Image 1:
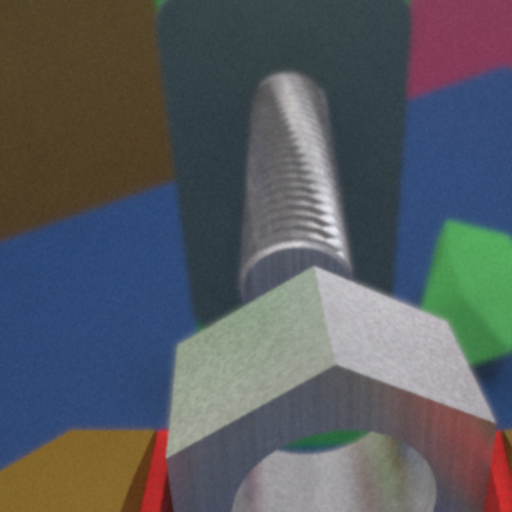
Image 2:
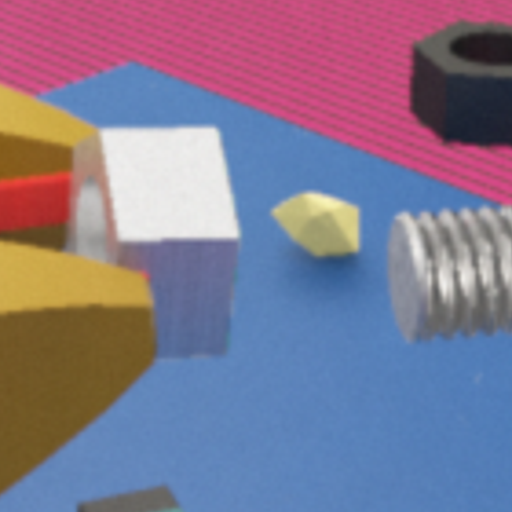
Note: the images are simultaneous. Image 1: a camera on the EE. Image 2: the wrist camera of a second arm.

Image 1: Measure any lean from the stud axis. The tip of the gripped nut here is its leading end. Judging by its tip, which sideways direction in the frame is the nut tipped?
Left
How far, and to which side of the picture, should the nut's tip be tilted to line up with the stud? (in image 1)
4° to the right
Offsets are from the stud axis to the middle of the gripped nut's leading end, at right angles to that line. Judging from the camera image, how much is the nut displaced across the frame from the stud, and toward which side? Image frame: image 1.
1.5 mm toward the right
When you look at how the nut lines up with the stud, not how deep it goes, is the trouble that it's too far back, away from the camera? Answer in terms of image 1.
No
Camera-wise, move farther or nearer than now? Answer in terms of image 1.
Farther
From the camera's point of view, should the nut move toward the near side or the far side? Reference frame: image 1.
Toward the far side.
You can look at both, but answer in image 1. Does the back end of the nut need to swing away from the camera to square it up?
Yes
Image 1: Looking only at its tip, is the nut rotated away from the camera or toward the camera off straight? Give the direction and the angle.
Away from the camera, 6°
